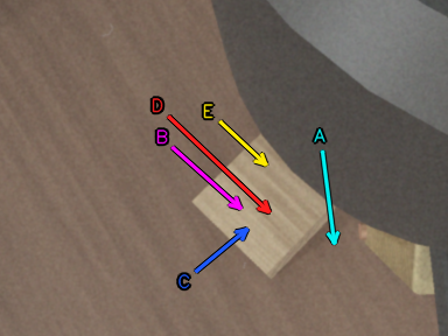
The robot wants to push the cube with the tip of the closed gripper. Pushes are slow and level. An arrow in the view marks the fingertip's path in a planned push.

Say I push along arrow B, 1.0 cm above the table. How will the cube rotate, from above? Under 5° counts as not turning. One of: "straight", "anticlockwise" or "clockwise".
anticlockwise
